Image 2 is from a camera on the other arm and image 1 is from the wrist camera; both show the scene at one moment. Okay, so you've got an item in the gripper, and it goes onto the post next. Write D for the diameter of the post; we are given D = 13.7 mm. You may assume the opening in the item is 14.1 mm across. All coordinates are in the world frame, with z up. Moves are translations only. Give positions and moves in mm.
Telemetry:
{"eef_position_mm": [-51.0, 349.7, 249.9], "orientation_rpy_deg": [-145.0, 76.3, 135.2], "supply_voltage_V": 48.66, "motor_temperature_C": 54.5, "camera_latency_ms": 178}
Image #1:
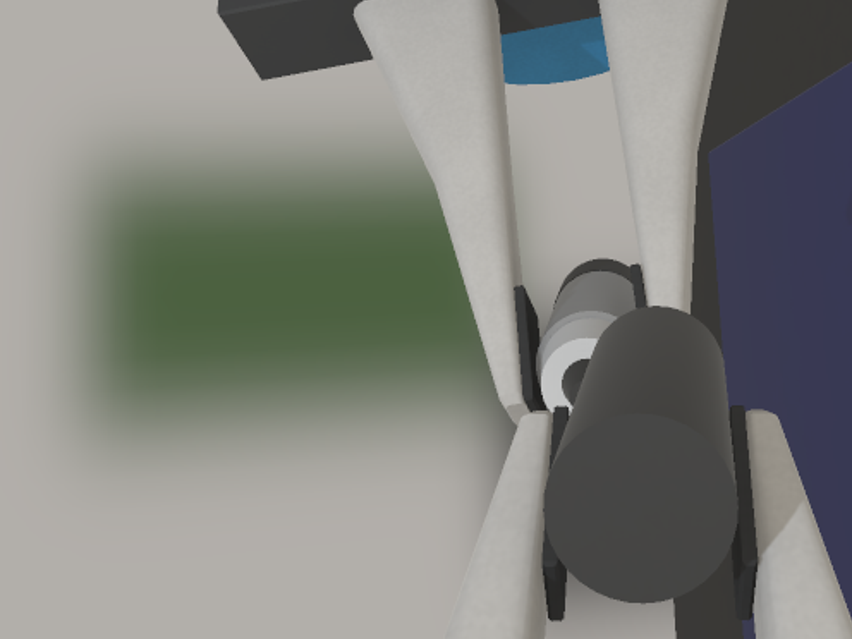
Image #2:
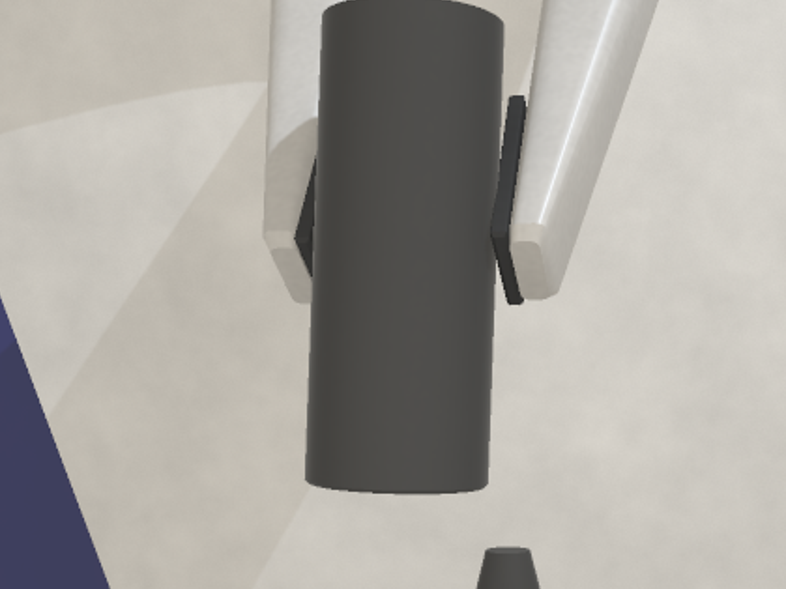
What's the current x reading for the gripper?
-51.0 mm
